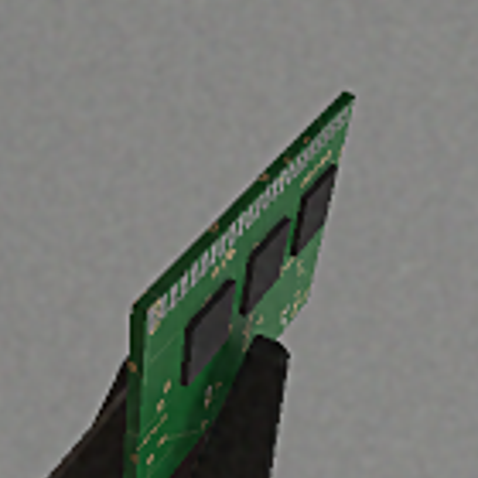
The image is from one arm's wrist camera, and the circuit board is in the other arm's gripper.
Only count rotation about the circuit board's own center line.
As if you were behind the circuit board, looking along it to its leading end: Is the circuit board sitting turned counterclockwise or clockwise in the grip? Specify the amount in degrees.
Counterclockwise, 12°
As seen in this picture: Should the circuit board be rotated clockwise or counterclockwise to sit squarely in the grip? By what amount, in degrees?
Counterclockwise, 12°
